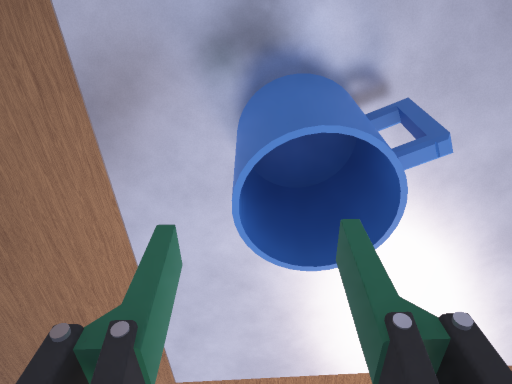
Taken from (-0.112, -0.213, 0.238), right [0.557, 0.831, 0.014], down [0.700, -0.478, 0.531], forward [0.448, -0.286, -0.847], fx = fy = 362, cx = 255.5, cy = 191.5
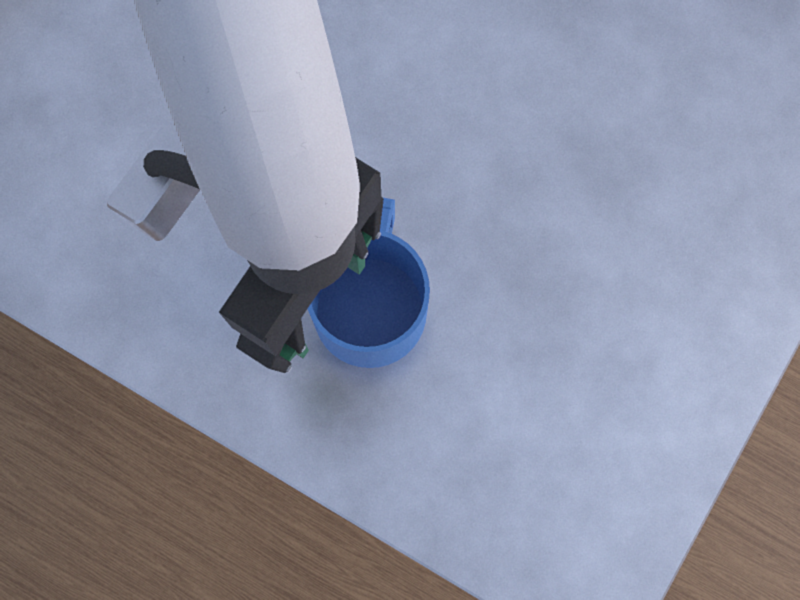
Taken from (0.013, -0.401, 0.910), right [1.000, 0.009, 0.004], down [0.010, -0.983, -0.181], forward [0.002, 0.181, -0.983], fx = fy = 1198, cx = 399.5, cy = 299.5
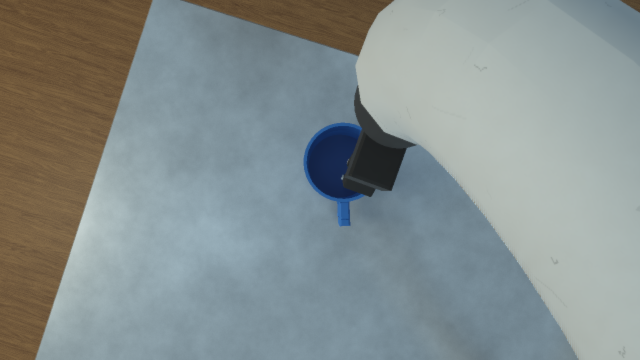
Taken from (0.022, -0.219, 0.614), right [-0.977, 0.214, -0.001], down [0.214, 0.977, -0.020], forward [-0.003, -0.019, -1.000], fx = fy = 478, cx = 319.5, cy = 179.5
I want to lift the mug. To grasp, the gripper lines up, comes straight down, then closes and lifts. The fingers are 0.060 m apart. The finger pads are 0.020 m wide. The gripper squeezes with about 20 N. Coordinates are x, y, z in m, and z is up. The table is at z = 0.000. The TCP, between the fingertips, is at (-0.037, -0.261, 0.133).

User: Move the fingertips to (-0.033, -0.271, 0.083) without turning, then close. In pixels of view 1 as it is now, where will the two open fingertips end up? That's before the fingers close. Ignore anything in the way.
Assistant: (184, 196) and (303, 192)

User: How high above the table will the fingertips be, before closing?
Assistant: 0.083 m

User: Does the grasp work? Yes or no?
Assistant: Yes
